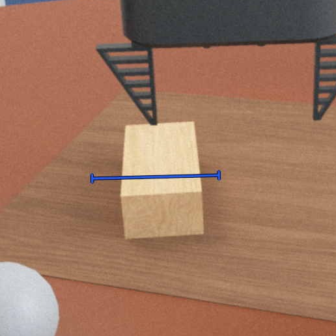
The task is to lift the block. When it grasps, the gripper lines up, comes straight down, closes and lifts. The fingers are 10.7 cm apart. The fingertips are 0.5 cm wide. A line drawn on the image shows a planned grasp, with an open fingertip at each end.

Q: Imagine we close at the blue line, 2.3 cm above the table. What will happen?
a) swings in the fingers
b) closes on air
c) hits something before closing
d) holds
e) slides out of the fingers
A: d
